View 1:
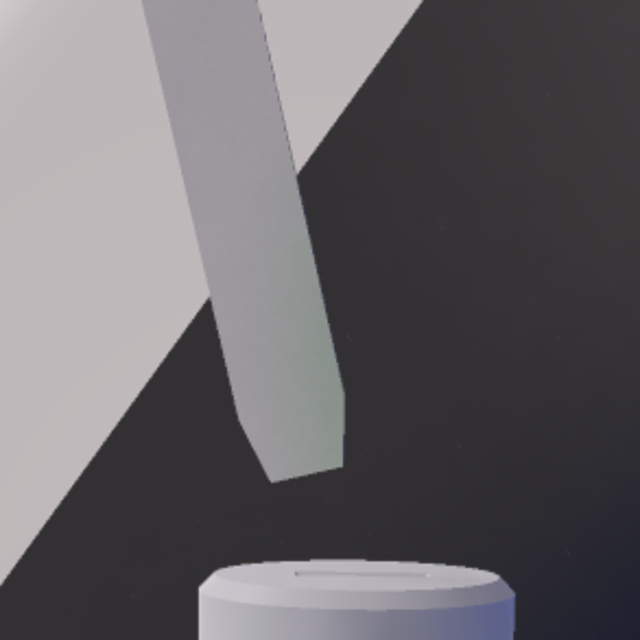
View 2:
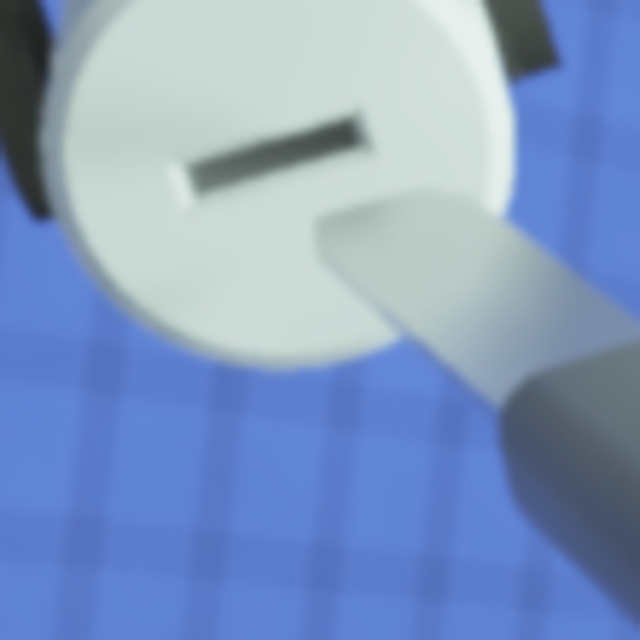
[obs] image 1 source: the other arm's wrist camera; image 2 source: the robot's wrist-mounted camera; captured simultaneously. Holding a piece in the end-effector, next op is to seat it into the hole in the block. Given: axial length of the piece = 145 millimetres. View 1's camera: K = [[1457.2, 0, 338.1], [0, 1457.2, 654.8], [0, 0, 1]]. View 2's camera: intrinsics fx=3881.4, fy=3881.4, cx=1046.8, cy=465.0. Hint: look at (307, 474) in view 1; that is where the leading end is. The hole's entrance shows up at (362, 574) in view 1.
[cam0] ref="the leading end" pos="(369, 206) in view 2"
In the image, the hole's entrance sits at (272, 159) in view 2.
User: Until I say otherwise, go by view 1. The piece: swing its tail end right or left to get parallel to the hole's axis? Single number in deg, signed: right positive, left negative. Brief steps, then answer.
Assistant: Leading end at (307, 474)
50 mm back along its center line: (210, 48)
If it were straight, that would be at (311, 36)
The difference has a component of 101.0 px left
At about 8.7 px/mm, that's 101.0 / 8.7 = 11.6 mm
Its tail end leans asin(11.6 / 50) = 13° that way, so its leading end points right
=> 13

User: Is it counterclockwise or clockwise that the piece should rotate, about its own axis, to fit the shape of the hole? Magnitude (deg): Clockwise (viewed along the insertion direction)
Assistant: Counterclockwise, 5 degrees
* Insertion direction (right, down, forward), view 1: [-0.01, 0.99, 0.16]
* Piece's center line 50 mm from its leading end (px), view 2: (560, 363)
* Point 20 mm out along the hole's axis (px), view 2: (275, 231)
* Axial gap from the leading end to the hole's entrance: 11.7 mm
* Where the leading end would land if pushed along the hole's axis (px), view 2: (364, 165)
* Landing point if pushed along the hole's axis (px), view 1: (306, 571)

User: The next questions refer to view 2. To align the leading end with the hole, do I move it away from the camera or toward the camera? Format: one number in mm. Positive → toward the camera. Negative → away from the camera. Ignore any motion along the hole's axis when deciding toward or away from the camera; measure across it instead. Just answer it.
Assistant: 0.9
